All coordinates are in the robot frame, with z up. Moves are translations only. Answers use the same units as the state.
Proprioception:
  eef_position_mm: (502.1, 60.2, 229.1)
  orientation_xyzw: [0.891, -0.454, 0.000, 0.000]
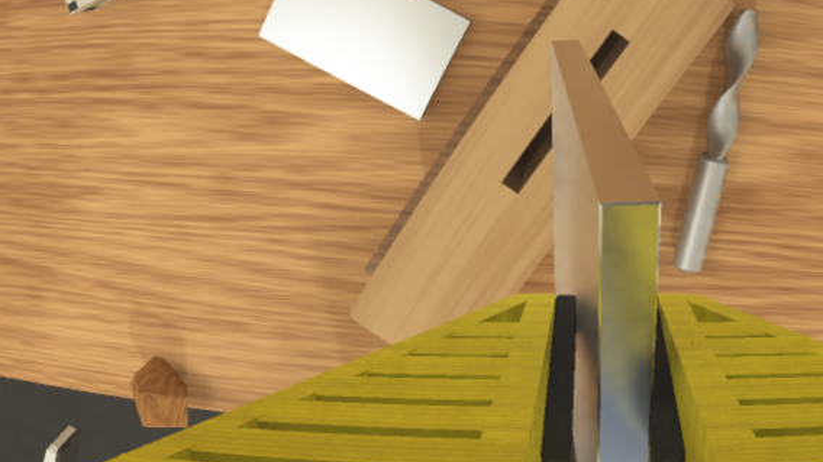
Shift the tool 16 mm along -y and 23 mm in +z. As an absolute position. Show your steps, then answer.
Now at (502.1, 60.2, 229.1)
Move by (0.0, -16.0, 23.0)
x: 502.1 + 0.0 = 502.1
y: 60.2 - 16.0 = 44.2
z: 229.1 + 23.0 = 252.1
Answer: (502.1, 44.2, 252.1)
